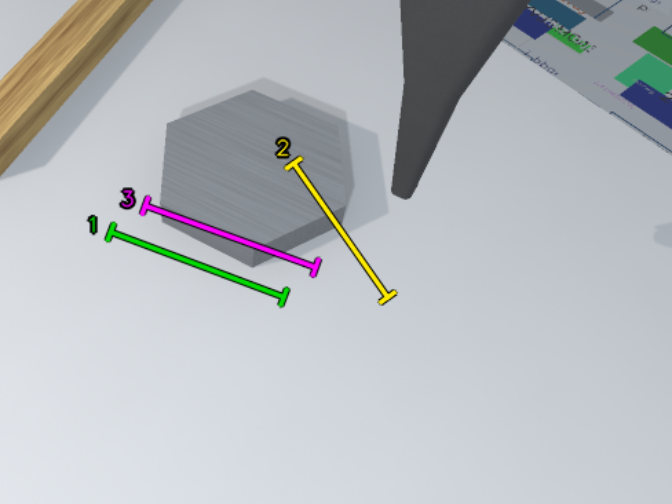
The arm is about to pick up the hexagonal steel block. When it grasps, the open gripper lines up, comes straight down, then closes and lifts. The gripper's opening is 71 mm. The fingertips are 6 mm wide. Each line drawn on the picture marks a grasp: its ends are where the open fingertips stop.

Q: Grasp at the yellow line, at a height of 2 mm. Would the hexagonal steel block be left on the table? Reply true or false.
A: true
